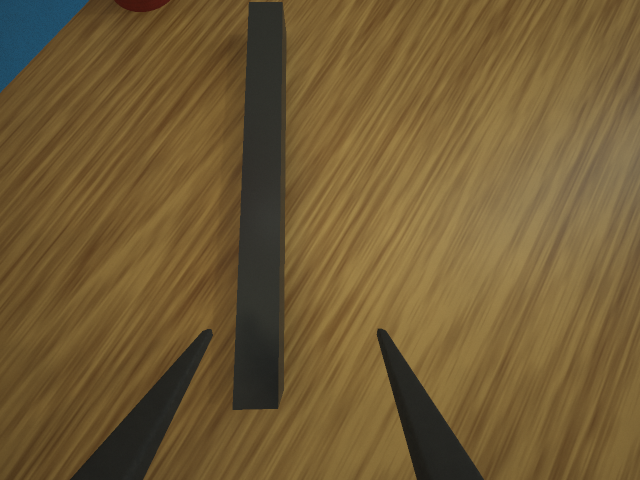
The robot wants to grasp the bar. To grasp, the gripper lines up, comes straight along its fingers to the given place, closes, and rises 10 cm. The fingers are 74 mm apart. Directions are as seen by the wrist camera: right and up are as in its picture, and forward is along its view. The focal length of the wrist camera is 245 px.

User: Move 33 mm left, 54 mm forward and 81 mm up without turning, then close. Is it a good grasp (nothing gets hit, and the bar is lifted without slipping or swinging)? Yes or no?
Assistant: Yes
